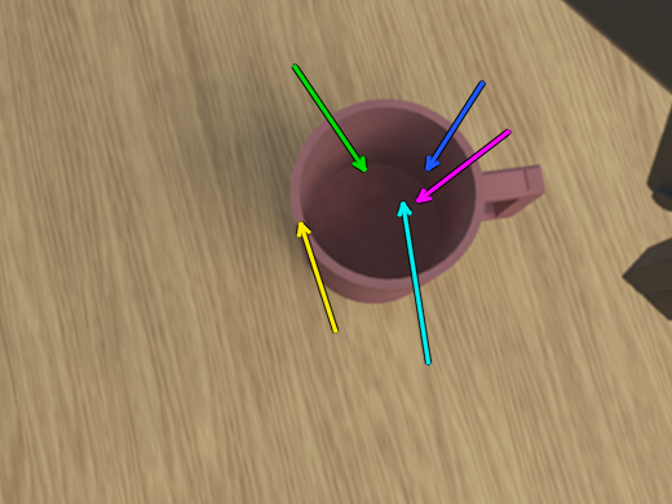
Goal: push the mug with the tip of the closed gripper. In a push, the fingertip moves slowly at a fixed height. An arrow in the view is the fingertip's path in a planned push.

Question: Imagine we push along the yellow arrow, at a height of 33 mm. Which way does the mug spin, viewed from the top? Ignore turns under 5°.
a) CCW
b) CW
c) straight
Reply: b
